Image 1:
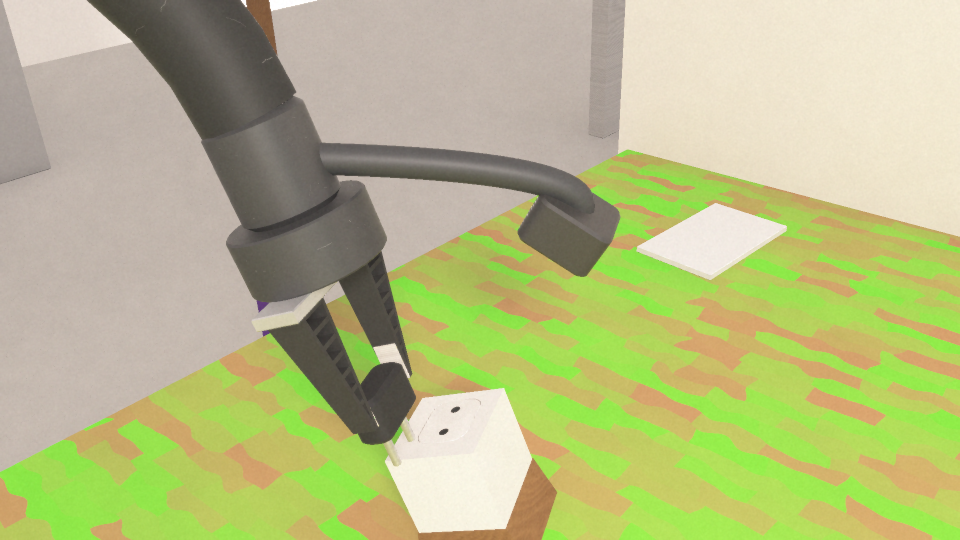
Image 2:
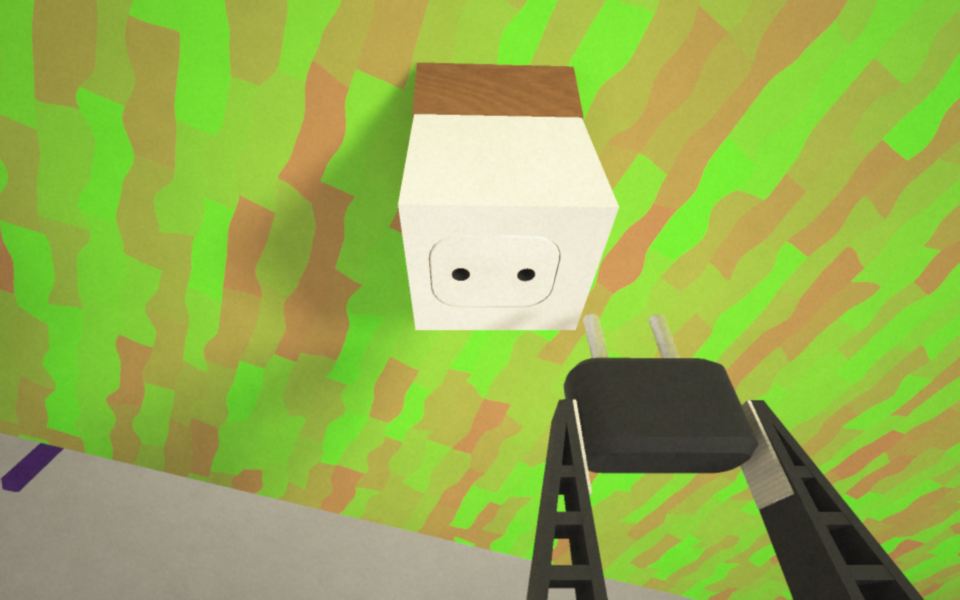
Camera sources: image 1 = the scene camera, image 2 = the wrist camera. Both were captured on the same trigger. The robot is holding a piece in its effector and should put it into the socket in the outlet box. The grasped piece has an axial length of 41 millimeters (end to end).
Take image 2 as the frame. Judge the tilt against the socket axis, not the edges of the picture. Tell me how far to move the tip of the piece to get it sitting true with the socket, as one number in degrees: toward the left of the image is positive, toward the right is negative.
2°
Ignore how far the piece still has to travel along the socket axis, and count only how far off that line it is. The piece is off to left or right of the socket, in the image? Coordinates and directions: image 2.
Right
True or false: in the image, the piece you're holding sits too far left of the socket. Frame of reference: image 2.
False
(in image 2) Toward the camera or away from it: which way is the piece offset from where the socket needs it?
Away
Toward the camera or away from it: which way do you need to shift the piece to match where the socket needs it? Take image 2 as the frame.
Toward
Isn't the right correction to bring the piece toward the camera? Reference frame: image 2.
Yes
